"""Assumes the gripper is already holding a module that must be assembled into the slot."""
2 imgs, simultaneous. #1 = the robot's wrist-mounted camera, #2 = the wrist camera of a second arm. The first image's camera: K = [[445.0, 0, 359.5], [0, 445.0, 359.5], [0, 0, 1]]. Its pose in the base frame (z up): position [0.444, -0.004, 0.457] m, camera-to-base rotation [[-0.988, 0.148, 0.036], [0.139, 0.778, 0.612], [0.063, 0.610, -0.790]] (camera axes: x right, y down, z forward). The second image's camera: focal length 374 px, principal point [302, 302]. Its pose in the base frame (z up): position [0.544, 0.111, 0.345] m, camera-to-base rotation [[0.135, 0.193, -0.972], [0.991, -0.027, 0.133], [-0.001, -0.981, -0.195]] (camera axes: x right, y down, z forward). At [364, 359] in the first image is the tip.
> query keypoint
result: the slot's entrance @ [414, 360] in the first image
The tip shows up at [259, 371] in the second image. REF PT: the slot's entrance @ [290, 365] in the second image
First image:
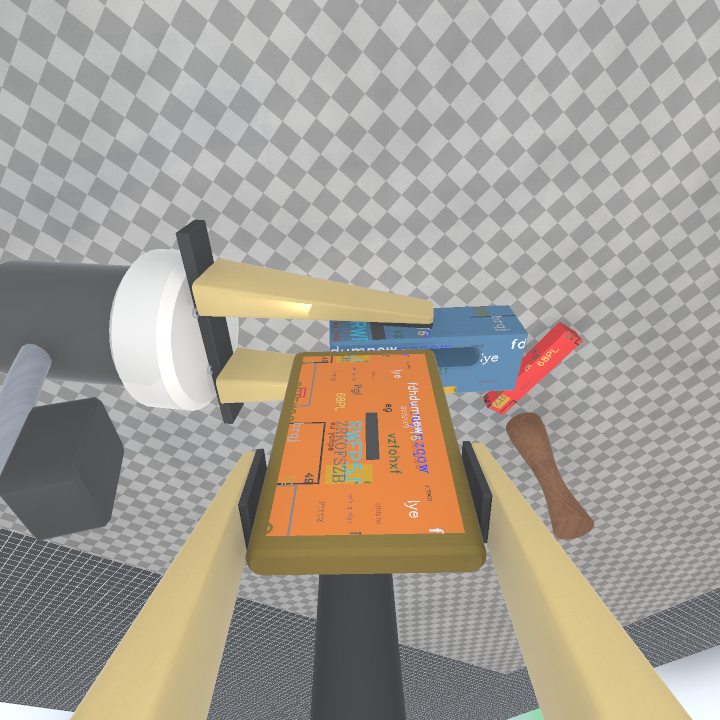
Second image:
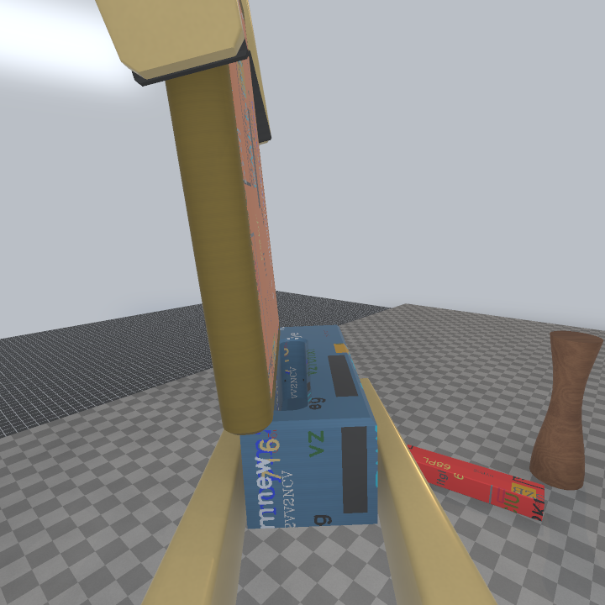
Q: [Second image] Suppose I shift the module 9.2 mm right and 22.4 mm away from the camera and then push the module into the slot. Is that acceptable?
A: No. Tilt the module's tail end 3 degrees right and 3 degrees away from the camera, pivoting on its tip. Then make that move, and slide it straight in.
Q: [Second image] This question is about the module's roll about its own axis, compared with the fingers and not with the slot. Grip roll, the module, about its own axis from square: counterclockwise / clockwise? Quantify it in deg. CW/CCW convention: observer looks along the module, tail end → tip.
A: 0 degrees
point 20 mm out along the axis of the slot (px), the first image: [421, 388]
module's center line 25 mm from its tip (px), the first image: [364, 394]
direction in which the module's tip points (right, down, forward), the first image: [0.00, -0.54, 0.84]
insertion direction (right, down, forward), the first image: [-0.06, -0.58, 0.81]
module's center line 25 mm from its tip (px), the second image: [247, 279]
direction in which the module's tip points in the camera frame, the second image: [0.09, 0.96, 0.26]
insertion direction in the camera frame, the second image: [0.04, 0.98, 0.20]
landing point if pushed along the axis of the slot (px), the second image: [261, 397]
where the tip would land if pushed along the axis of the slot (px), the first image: [363, 349]
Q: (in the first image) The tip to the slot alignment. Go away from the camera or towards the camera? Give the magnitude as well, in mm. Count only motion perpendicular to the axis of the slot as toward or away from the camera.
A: 11.4 mm away
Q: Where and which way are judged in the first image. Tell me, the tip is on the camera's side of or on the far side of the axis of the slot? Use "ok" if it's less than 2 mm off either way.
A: camera's side
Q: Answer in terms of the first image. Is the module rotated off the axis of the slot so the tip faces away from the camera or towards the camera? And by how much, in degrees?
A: 3 degrees away
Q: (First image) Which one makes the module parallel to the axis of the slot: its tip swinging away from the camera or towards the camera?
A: towards
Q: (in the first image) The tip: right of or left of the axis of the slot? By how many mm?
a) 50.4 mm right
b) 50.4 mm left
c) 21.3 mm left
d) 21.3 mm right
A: c
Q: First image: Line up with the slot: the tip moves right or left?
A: right
